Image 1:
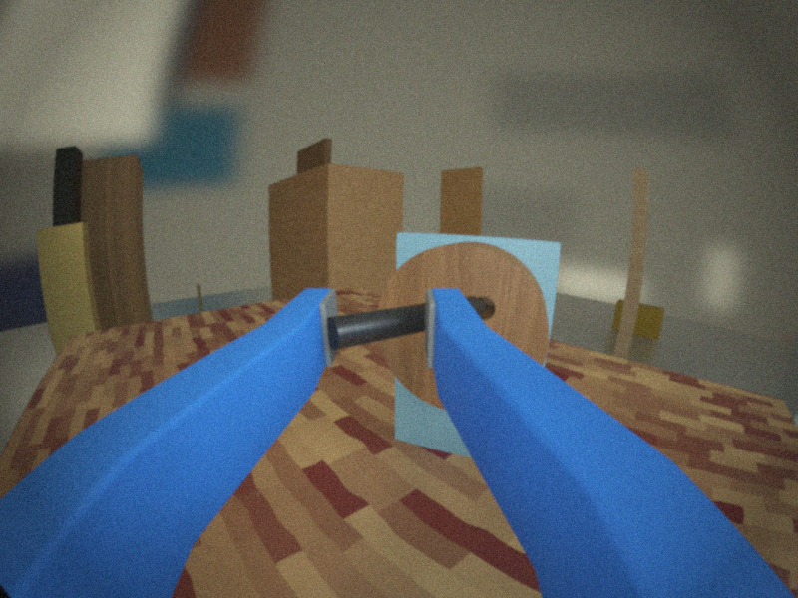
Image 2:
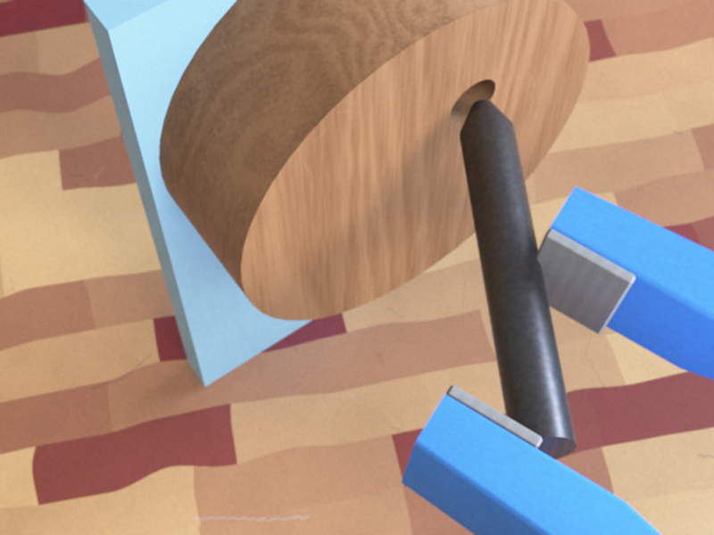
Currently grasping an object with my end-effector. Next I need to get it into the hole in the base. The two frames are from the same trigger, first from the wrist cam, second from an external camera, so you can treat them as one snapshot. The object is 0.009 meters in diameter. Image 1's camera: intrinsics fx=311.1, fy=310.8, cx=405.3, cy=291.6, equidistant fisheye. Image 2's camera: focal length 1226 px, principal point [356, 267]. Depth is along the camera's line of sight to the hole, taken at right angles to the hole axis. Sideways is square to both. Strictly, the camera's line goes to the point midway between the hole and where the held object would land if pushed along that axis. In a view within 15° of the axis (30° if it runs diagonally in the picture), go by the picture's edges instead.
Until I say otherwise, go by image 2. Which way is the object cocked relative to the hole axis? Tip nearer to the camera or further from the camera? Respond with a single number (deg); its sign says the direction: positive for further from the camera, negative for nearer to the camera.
17
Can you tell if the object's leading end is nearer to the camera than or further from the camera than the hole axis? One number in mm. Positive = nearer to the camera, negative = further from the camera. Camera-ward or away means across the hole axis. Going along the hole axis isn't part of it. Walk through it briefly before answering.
Image 2: tip at [482, 106], hole at [472, 101]
Image 1: tip at [482, 306], hole at [483, 308]
Let g be the gap along the axis, d the offset away from image 2's camera, and s the offset to the right in image 2
s ≈ 0.5 mm
In image 2 it looks 1.6 mm out along the axis: 0.9 g + 0.44 d = 1.6
In image 1 it looks -0.9 mm across the axis (right is positive): 0.83 d + 0.56 s = -0.9
Solving: g = 2.5 mm, d = -1.4 mm
Answer: 1.4
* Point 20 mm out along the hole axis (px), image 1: [473, 322]
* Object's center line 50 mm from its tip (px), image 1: [368, 327]
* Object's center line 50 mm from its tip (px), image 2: [531, 377]
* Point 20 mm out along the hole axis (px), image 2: [549, 182]
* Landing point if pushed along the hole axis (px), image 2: [472, 96]
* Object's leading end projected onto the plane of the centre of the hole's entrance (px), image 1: [483, 304]
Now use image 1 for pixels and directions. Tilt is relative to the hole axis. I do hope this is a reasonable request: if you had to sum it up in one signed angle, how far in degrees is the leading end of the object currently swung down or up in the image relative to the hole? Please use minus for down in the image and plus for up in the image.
-2°
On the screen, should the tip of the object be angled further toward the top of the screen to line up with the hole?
Yes
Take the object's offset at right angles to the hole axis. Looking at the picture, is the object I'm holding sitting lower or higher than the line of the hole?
higher
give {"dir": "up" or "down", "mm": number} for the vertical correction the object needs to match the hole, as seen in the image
{"dir": "down", "mm": 1.5}
